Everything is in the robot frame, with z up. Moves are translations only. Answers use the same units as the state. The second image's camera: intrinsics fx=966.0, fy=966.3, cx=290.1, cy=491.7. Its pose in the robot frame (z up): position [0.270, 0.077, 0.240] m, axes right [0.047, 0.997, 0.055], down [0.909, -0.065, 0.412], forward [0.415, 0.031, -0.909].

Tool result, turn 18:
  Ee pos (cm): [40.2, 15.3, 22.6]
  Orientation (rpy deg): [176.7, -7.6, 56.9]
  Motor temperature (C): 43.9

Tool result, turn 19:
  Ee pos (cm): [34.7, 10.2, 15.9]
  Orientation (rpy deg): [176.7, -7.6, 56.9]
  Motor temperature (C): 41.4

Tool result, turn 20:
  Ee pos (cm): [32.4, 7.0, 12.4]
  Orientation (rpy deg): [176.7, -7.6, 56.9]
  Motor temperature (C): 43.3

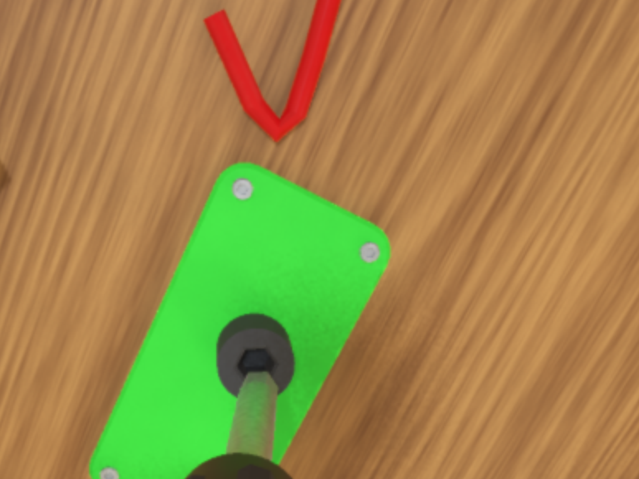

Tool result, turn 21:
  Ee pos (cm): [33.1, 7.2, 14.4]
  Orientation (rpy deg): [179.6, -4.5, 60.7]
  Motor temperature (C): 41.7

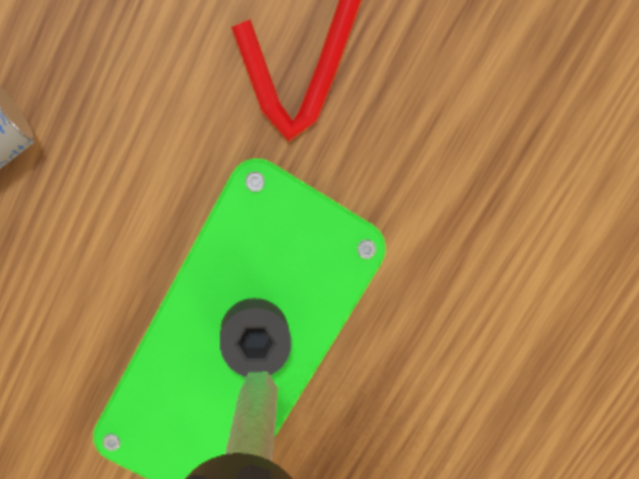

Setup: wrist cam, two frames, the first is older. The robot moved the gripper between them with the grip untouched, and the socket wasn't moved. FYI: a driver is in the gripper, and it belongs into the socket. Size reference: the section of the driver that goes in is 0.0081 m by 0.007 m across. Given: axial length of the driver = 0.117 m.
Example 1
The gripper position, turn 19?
[34.7, 10.2, 15.9]

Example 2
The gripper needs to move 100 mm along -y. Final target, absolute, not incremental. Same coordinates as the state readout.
[33.1, -2.8, 14.4]
